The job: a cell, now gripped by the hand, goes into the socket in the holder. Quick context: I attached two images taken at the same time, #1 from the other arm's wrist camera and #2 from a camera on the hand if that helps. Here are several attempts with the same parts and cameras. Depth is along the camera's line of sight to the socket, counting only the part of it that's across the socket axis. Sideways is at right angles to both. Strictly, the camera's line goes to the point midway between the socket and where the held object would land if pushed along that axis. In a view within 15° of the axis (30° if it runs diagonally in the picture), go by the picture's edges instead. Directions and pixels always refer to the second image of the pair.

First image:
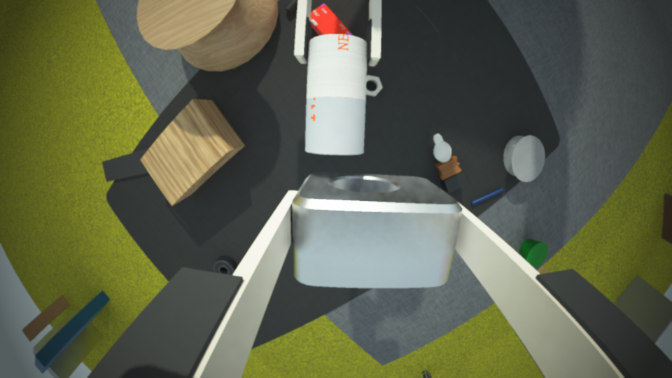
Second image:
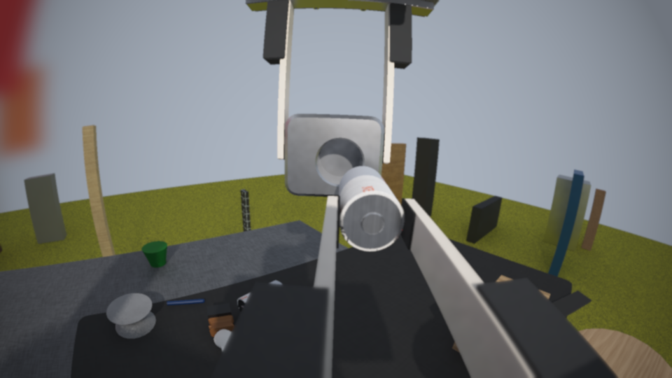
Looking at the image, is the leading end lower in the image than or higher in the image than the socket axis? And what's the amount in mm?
Lower, 13 mm
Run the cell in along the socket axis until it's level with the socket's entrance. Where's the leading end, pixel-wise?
(360,183)
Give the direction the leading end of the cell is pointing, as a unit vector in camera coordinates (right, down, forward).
[0.01, -0.27, 0.96]

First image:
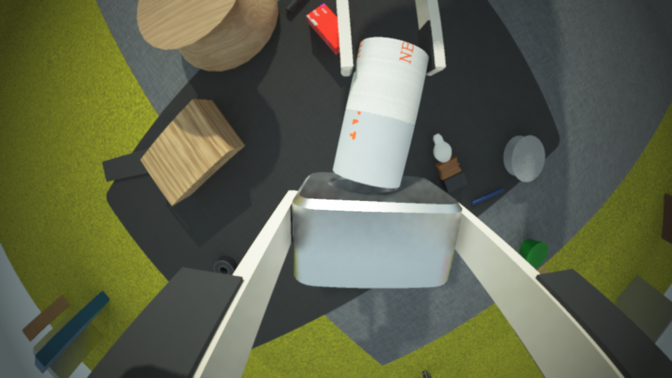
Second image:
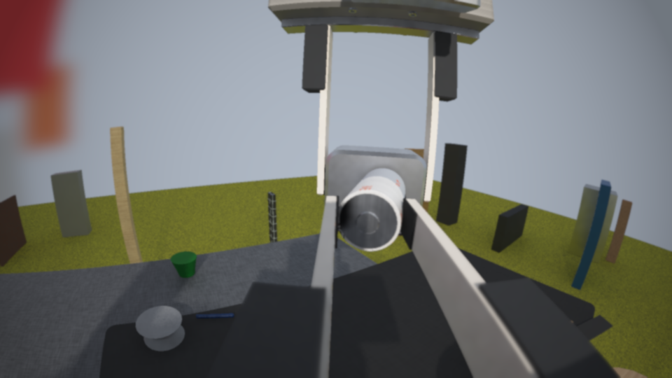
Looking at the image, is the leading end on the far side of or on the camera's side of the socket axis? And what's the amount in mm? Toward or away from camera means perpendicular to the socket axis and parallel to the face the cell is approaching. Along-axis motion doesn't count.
Camera's side, 7 mm
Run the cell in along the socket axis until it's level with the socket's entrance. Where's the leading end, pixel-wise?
(382,188)
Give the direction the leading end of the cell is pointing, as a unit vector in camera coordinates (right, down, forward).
[0.28, -0.24, 0.93]

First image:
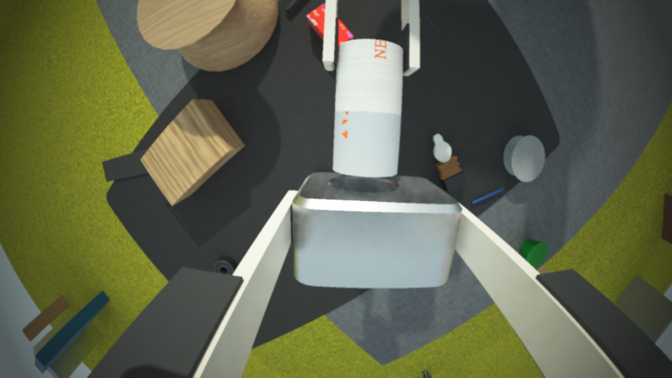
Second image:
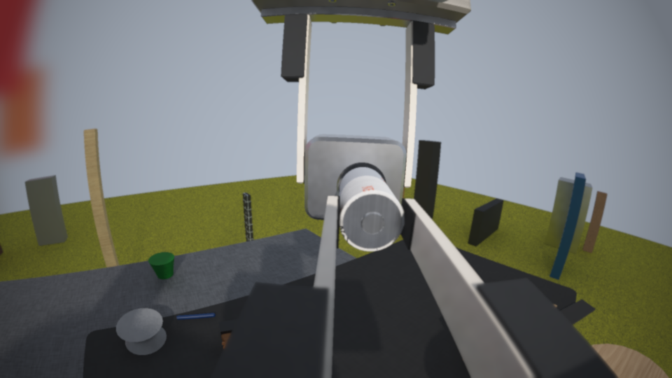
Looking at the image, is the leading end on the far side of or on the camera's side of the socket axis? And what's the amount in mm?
0 mm
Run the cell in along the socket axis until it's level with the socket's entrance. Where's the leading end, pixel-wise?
(361,187)
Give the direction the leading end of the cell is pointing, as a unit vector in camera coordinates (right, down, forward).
[0.02, -0.26, 0.97]

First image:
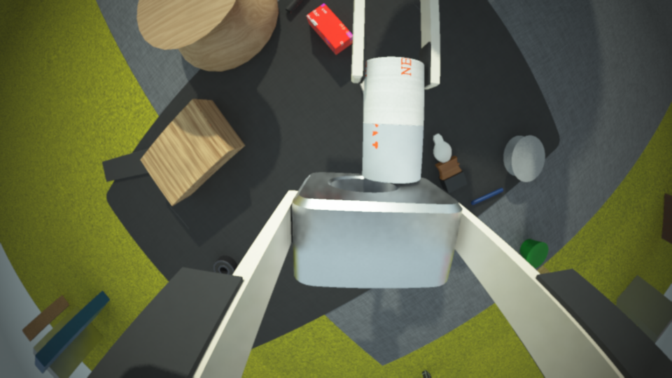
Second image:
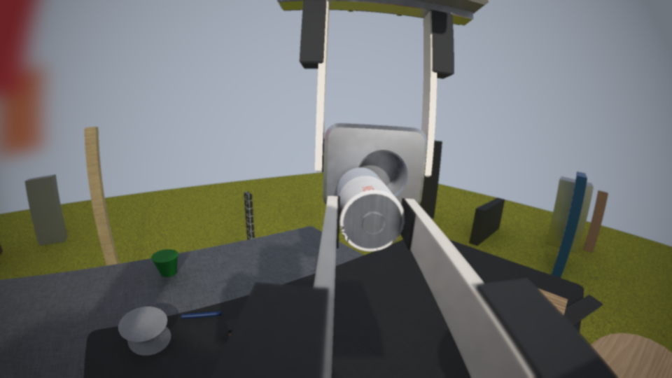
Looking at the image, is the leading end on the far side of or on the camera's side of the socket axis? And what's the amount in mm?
Far side, 1 mm
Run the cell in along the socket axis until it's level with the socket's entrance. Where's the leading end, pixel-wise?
(359,189)
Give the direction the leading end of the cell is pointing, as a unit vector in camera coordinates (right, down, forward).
[-0.02, -0.25, 0.97]

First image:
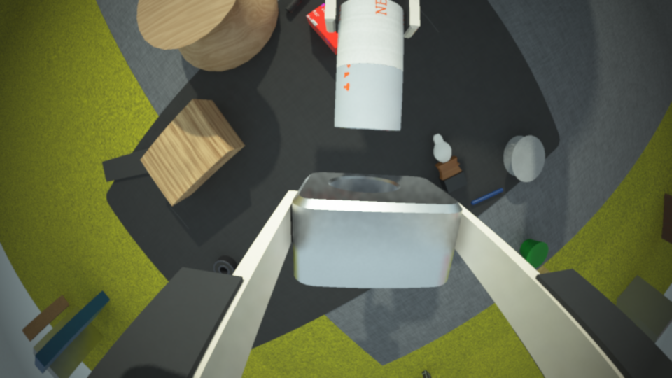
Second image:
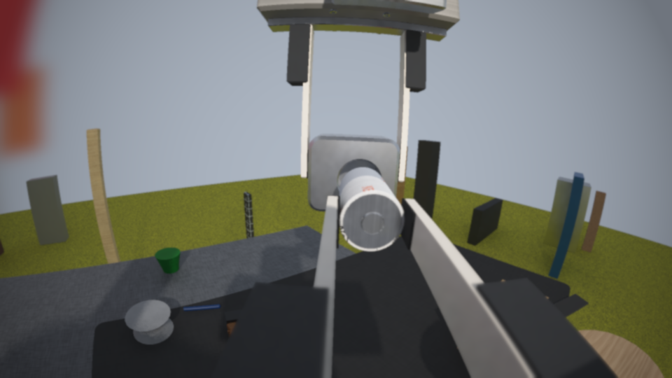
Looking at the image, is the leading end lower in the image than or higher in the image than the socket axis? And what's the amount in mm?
Higher, 1 mm
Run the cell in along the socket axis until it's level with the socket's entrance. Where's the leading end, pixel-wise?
(359,180)
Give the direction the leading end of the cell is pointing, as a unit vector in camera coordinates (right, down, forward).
[0.02, -0.26, 0.97]
